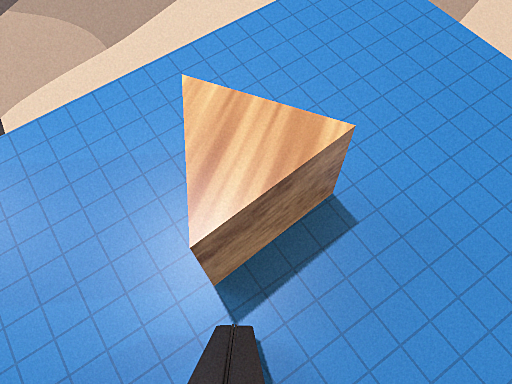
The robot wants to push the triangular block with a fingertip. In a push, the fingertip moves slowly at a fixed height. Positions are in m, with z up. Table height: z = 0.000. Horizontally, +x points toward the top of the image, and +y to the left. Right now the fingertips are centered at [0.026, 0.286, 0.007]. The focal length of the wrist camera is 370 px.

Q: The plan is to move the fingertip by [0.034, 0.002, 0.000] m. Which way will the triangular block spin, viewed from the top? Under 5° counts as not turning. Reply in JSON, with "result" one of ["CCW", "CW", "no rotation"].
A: {"result": "CW"}
